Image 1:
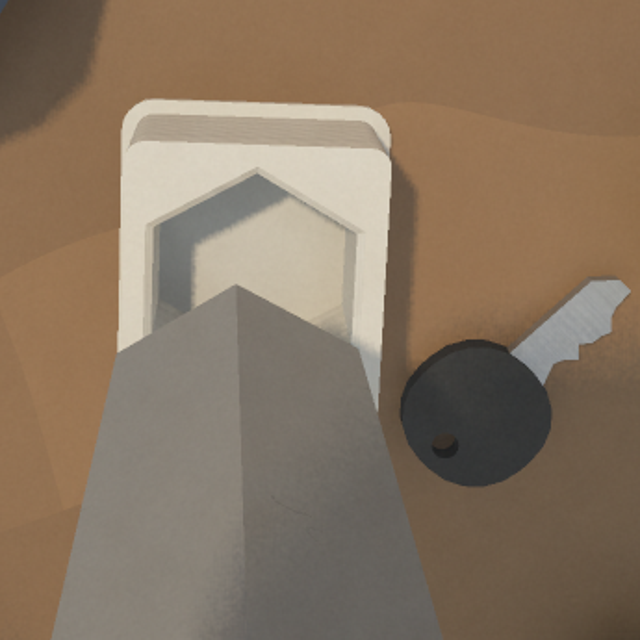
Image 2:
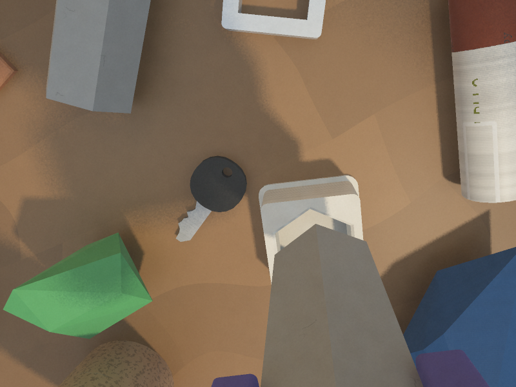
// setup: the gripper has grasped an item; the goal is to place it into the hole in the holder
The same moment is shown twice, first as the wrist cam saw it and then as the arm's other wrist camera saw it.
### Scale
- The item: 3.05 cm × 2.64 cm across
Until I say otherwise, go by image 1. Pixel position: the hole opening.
(253,289)
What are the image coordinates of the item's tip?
(238,416)
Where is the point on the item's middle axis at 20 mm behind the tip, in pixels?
(241,508)
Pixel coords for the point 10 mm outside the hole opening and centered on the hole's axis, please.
(254,316)
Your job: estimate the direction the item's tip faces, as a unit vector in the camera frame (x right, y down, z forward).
[0.01, -0.16, 0.99]
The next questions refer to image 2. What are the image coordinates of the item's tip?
(323,271)
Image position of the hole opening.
(314,250)
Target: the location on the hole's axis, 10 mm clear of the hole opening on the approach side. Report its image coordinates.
(316,262)
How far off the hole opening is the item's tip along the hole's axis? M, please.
0.0270 m
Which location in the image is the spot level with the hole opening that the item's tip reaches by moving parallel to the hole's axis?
(318,236)
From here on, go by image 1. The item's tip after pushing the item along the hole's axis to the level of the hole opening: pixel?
(238,326)
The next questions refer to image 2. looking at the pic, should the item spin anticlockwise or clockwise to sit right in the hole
clockwise
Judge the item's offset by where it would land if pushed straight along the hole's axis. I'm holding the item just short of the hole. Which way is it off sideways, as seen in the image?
Right.
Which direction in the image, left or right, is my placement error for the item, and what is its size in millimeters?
Right, 1.9 mm
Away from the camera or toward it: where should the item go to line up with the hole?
Away from it
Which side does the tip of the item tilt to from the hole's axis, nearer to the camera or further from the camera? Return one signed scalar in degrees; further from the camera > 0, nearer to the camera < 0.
-1
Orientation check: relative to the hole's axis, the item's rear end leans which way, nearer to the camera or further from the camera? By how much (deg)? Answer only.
further, 1°
